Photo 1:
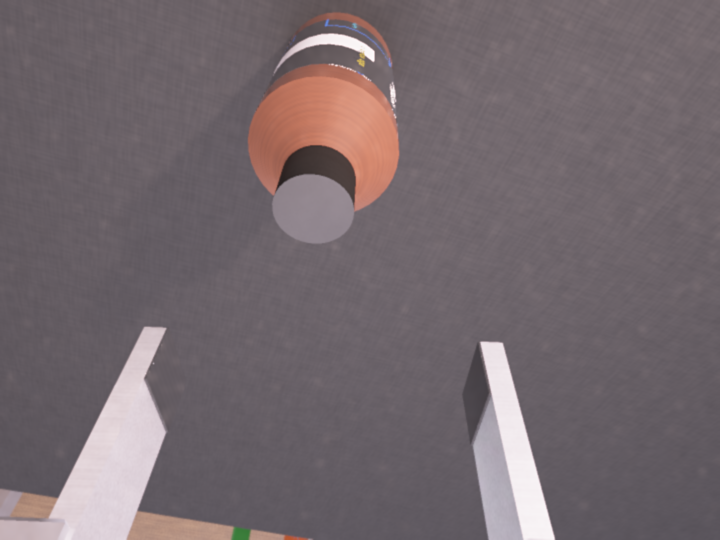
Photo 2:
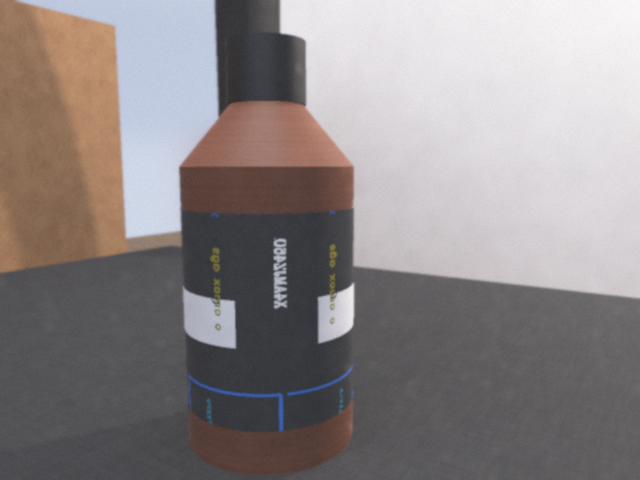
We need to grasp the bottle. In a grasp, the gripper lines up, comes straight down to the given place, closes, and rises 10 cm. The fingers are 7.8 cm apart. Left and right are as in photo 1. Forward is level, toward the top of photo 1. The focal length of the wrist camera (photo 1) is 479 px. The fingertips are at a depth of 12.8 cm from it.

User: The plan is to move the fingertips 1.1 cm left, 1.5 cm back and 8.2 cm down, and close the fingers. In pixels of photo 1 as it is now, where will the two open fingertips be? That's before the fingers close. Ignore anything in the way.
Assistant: (223, 225) and (409, 234)

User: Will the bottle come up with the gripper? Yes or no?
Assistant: No

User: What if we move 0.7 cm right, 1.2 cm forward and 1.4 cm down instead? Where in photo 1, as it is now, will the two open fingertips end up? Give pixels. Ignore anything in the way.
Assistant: (207, 287) and (492, 300)

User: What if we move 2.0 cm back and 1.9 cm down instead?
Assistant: (212, 348) and (451, 358)

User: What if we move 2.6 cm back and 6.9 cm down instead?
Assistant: (246, 265) and (435, 274)

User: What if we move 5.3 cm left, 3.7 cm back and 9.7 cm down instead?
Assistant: (150, 244) and (314, 252)

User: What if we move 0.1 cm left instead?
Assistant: (174, 356) and (465, 369)

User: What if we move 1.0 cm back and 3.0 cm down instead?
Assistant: (214, 303) and (451, 314)

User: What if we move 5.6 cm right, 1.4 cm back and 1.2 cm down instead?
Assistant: (384, 358) and (640, 369)

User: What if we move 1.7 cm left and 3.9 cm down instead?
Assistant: (165, 262) and (401, 273)
